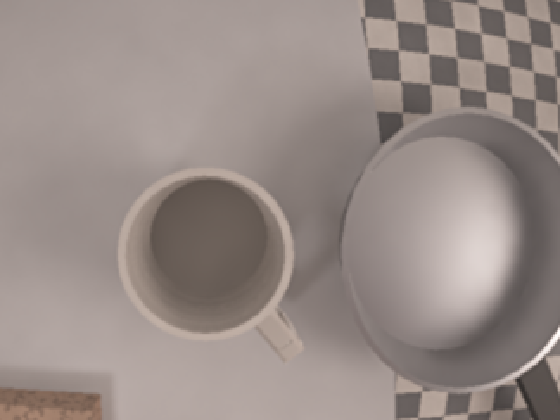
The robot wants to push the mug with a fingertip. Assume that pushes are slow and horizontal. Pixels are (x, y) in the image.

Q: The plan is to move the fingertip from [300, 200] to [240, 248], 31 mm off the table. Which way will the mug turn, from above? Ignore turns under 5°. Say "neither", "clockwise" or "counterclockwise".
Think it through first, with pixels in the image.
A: In the image, it goes mostly left.
The center of mass is at [215, 252].
The push's line passes below the center of mass.
Pushing left, below the center of mass, turns it clockwise.
Answer: clockwise
